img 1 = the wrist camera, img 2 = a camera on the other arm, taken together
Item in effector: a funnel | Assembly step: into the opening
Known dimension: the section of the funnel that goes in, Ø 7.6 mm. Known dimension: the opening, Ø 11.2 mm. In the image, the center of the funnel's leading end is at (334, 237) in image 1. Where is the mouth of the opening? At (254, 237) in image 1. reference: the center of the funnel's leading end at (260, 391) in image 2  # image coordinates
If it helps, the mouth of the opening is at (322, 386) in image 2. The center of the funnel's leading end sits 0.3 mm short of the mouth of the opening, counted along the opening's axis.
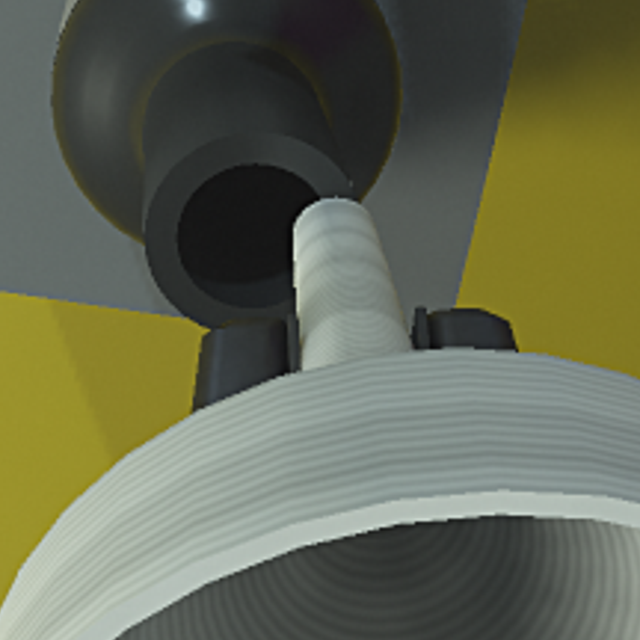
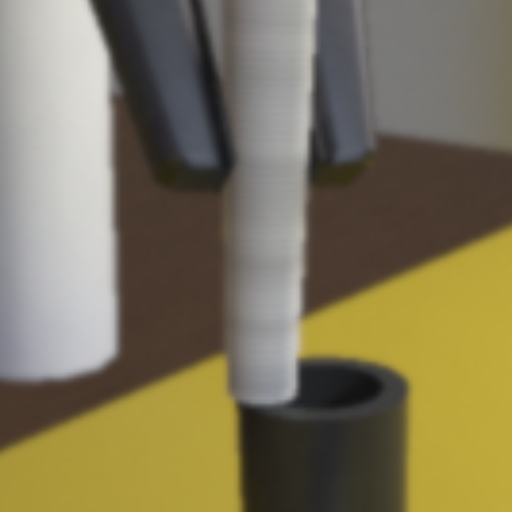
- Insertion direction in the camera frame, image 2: [-0.02, 0.89, 0.45]
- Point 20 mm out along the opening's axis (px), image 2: (319, 164)
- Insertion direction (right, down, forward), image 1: [-0.04, -0.34, 0.94]
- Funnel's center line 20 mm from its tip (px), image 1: (356, 354)
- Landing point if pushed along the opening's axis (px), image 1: (334, 236)
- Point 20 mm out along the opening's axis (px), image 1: (276, 354)
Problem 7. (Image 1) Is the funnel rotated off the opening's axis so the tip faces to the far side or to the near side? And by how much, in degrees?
1° to the far side
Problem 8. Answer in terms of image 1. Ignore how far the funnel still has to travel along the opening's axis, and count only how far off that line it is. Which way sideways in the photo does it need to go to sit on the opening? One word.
left
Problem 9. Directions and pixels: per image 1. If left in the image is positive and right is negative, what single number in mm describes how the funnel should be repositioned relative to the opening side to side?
+5.6 mm
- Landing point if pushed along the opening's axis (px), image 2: (261, 394)
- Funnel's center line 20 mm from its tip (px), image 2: (265, 165)
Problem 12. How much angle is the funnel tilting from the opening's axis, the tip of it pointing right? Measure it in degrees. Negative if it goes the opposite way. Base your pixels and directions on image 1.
3
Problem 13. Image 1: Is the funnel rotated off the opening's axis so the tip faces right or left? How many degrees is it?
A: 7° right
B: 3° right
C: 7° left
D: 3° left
B
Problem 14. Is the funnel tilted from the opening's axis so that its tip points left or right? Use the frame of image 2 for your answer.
Left
